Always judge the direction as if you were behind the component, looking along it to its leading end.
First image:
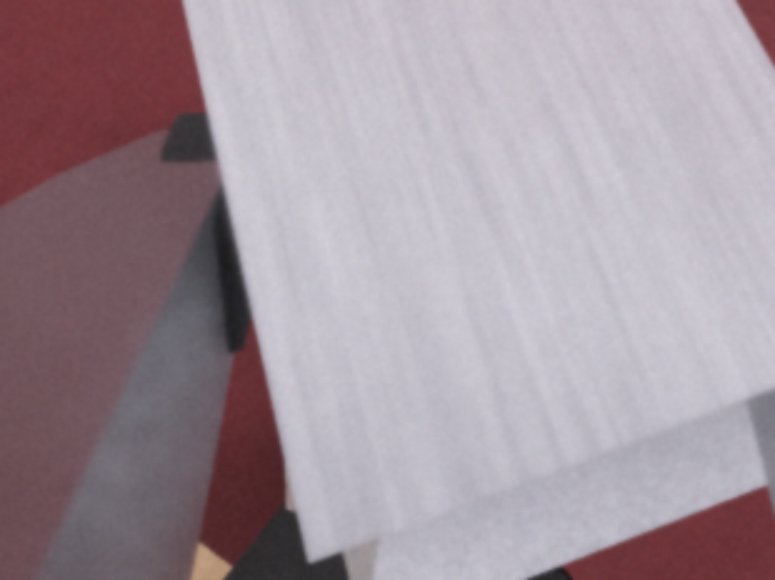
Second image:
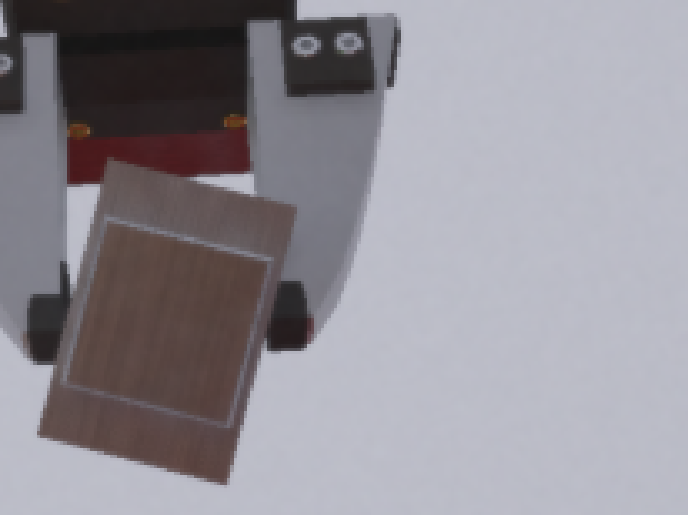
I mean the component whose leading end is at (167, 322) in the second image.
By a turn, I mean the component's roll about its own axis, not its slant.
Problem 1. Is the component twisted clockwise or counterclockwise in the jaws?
Counterclockwise
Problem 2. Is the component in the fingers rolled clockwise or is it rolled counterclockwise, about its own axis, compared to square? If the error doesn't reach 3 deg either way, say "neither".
Counterclockwise
